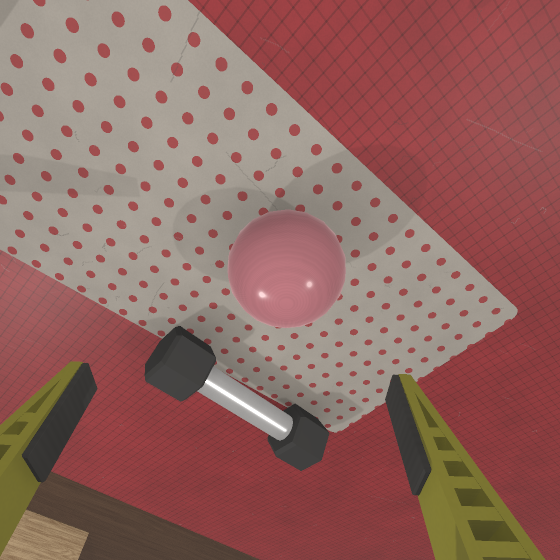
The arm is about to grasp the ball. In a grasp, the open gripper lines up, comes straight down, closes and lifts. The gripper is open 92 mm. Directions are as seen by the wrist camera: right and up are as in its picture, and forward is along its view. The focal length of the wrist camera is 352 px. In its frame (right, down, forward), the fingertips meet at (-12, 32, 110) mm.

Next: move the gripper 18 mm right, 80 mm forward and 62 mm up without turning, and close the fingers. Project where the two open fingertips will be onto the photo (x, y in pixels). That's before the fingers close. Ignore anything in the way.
(205, 219) and (375, 226)

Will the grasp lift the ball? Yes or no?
No
